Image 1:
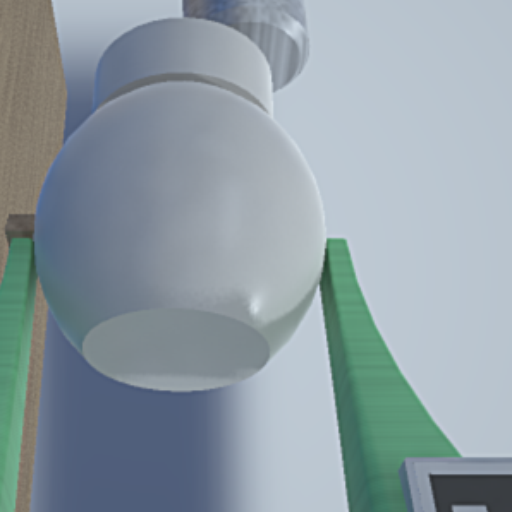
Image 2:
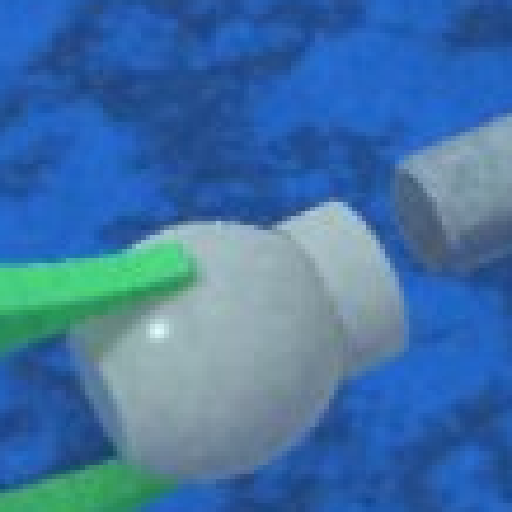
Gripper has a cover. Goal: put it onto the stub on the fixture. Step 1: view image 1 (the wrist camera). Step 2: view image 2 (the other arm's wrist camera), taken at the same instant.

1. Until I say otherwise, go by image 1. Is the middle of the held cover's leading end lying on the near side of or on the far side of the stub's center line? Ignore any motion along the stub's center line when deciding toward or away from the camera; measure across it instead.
Near side
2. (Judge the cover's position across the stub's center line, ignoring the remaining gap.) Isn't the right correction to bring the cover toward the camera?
No
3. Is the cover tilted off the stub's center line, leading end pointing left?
No
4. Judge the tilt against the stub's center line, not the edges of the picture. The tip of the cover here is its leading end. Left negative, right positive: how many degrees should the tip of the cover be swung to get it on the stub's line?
-2°
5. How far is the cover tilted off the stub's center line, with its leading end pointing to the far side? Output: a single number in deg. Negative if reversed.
0
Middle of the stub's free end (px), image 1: (246,62)
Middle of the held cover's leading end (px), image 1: (183,84)
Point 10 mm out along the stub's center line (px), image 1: (249,101)
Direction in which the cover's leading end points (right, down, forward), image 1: [0.04, -0.86, 0.52]
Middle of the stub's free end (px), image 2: (418,222)
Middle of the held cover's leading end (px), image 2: (365,277)
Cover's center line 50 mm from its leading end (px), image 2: (123,390)
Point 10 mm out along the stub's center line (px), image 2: (371,242)
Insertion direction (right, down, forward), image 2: [0.84, -0.39, 0.38]
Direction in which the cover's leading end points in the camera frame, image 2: [0.84, -0.41, 0.37]
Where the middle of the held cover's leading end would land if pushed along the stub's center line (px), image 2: (408,259)
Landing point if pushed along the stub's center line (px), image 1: (182,46)
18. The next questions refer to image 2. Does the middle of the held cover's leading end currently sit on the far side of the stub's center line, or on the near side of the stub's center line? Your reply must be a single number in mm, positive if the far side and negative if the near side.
+11.6
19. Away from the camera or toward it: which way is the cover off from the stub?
away
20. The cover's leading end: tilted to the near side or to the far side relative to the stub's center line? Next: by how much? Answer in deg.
Near side, 1°
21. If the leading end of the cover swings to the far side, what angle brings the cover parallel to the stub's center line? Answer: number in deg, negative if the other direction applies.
+1
